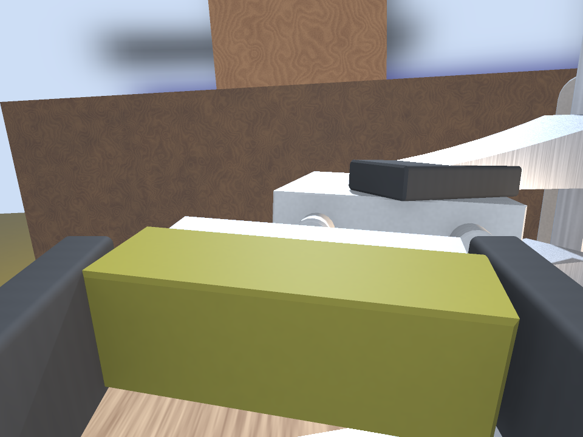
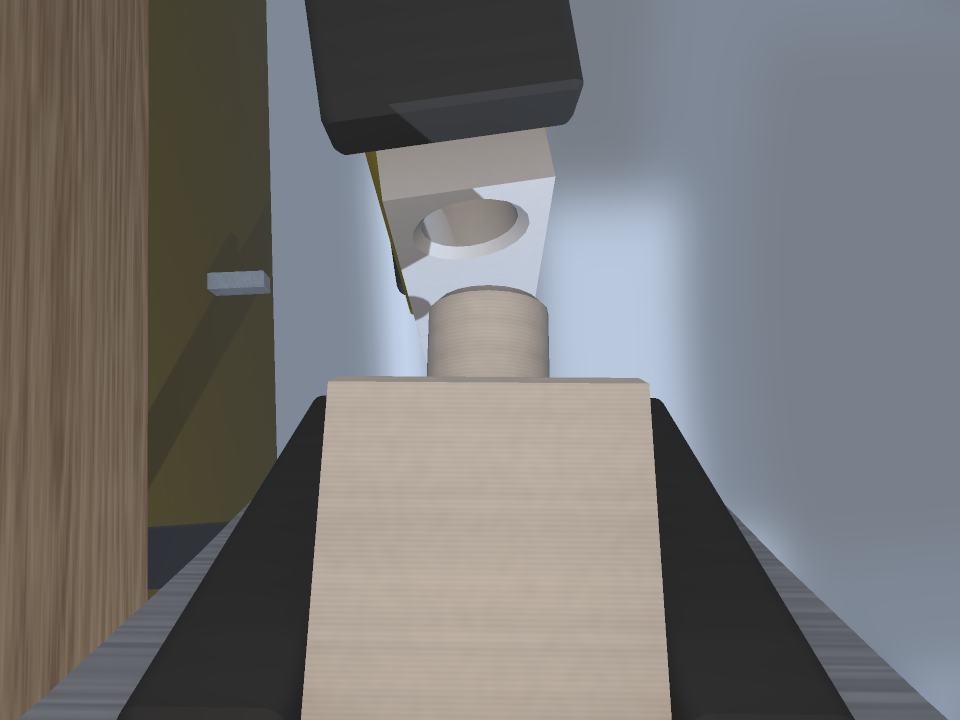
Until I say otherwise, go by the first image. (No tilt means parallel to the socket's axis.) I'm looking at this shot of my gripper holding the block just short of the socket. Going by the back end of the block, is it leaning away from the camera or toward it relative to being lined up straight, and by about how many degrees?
Away from the camera, 10°
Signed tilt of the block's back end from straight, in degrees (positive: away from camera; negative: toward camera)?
+10°
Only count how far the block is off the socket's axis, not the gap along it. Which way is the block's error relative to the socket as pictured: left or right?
Right
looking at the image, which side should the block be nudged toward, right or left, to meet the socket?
left
